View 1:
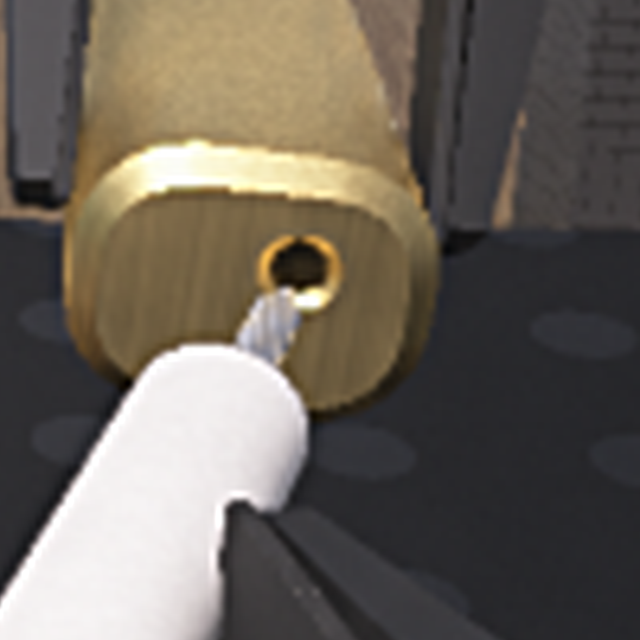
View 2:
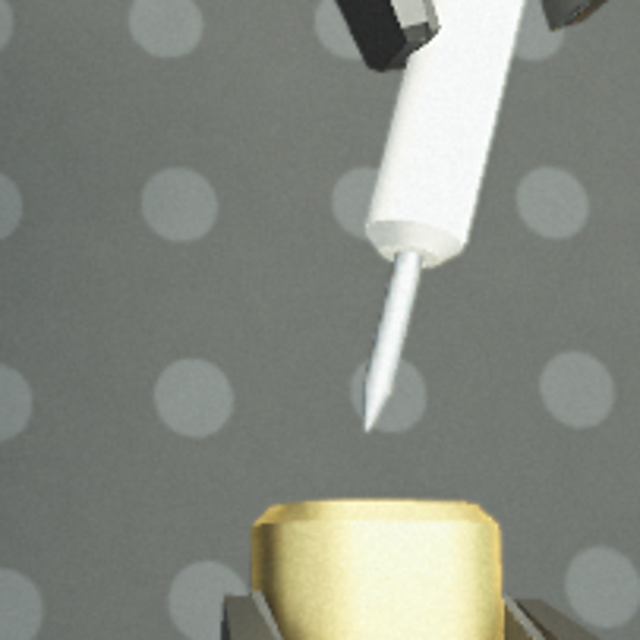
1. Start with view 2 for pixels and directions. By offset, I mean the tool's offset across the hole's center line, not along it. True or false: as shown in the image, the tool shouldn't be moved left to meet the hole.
False

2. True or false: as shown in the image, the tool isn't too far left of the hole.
True

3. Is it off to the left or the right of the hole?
right

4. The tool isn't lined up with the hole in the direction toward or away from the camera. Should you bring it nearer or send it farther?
Farther

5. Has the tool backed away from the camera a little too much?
No

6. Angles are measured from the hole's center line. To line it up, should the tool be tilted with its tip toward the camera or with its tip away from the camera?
Tilt it 5.6° with its tip away from the camera.

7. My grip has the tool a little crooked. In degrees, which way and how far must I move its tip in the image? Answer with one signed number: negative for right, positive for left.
-14.7°

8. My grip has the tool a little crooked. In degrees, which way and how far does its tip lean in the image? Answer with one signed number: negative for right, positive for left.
14.7°

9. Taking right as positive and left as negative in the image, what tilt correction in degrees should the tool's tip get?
14.7°
